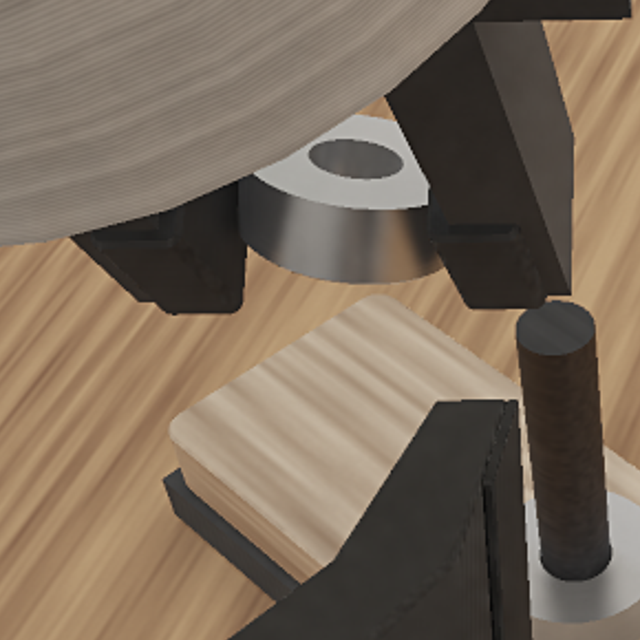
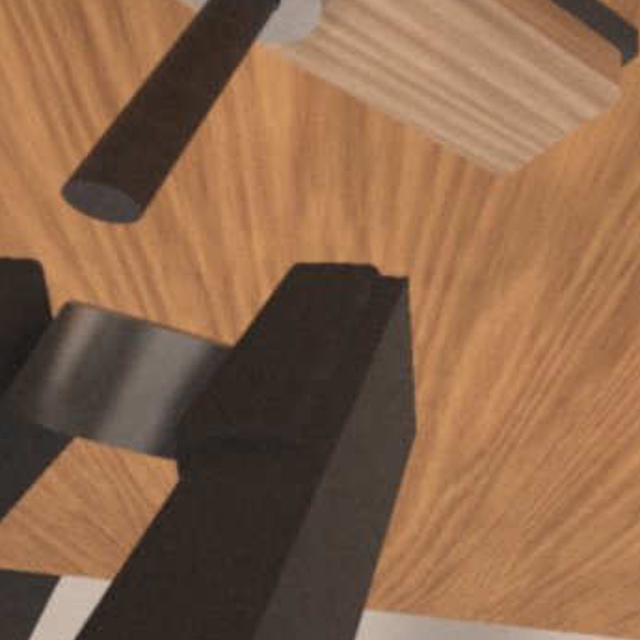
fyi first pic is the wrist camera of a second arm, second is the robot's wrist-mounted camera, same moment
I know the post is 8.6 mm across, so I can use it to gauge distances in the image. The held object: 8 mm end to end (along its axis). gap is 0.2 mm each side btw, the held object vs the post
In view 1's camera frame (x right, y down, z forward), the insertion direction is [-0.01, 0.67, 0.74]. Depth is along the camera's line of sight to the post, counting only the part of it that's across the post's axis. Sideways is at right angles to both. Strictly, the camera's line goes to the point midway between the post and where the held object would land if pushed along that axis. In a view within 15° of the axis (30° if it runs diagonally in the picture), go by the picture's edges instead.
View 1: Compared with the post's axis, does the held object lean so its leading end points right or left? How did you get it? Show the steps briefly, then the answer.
Leading end at (350, 233)
10 mm back along its center line: (357, 140)
If it were straight, that would be at (334, 152)
The difference has a component of 23.9 px right
At about 10.62 px/mm, that's 23.9 / 10.62 = 2.3 mm
Its tail end leans asin(2.3 / 10) = 13° that way, so its leading end points left
Answer: Left
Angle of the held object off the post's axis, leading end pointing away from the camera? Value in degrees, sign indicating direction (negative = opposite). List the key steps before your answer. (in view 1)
If it were straight, the held object would be seen about 51° from end-on
It's seen about 63° from end-on
Its tail end leans 63 - 51 = 12° away from the camera, so its leading end points towards the camera
Answer: -12
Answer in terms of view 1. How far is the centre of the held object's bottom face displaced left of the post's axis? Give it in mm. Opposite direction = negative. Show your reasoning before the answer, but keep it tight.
Leading end at (350, 233), post at (555, 327)
Gap along the axis ≈ 14.6 mm
Pushed straight on, it lands at (372, 339)
Its miss has a component of 182.2 px left
Scale that way ≈ 9.44 px/mm
Offset = 182.2 / 9.44 = 19.3 mm
Answer: 19.3
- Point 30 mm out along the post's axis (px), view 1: (533, 93)
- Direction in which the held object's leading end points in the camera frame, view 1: [-0.19, 0.82, 0.54]
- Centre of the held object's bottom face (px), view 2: (194, 336)
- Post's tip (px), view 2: (102, 203)
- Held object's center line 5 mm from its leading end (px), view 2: (162, 396)
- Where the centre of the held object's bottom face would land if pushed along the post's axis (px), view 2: (261, 200)
